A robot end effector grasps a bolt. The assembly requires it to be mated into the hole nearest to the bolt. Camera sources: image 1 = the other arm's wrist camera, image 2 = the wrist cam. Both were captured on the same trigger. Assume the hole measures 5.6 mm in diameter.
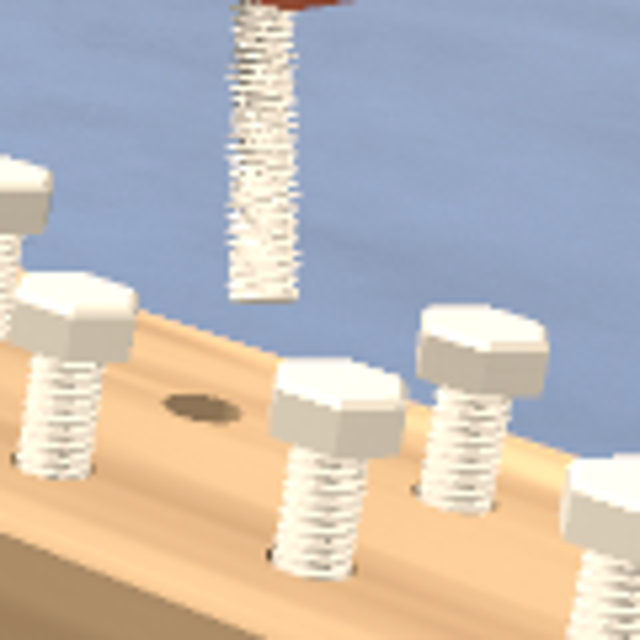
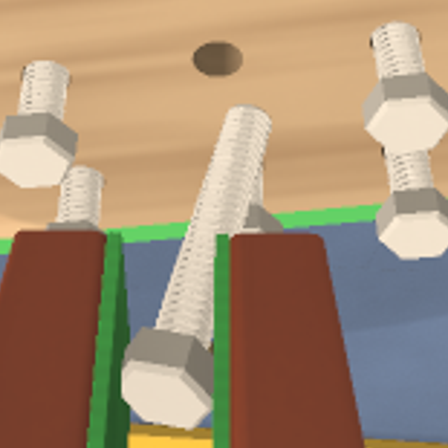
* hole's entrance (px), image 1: [203, 408]
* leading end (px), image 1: [263, 300]
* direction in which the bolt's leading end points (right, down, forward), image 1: [0.02, 1.00, 0.08]
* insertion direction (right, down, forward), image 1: [-0.08, 0.95, 0.31]
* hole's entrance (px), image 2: [217, 59]
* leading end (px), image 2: [249, 120]
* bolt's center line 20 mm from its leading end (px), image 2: [199, 278]
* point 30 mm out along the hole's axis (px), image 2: [218, 306]
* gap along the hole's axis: 9.0 mm
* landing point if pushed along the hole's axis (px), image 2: [247, 56]
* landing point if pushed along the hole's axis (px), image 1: [243, 422]

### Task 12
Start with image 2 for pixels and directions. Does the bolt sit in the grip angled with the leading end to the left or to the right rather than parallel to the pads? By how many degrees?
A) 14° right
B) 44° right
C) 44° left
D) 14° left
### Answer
A

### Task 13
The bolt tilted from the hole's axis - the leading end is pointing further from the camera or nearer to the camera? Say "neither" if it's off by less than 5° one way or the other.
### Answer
neither

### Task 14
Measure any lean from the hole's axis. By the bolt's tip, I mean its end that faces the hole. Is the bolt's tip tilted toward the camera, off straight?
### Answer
No.

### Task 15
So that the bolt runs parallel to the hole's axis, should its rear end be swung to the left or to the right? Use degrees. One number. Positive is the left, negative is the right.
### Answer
-14

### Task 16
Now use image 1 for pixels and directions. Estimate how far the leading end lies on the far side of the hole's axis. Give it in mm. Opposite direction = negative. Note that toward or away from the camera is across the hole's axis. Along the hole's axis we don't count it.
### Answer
-1.6
